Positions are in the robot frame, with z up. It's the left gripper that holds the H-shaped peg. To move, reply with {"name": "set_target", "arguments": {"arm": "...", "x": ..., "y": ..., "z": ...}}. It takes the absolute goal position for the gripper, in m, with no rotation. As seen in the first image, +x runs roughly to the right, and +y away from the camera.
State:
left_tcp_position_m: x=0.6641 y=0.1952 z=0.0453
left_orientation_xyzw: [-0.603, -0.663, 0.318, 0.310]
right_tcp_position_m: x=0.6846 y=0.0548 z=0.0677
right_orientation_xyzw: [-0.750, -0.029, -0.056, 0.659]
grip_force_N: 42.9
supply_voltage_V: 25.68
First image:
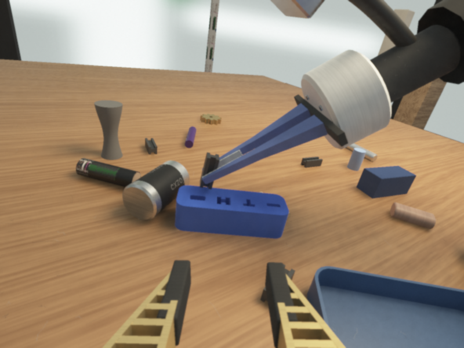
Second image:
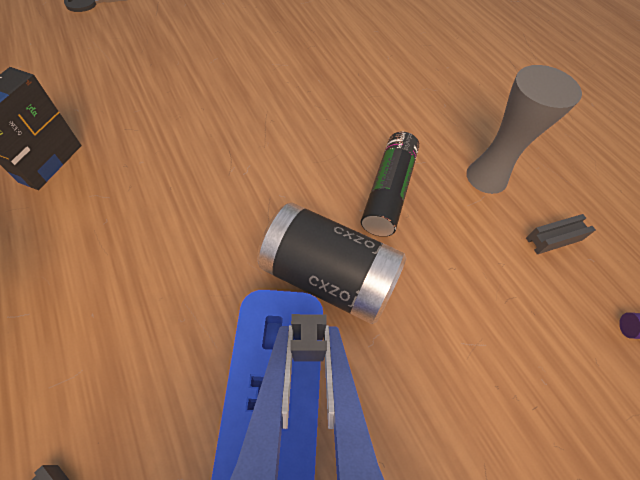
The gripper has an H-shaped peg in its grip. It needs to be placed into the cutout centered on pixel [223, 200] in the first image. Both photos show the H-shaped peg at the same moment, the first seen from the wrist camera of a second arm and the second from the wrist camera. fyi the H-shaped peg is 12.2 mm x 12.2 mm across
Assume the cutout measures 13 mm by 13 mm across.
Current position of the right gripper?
x=0.6846 y=0.0548 z=0.0677
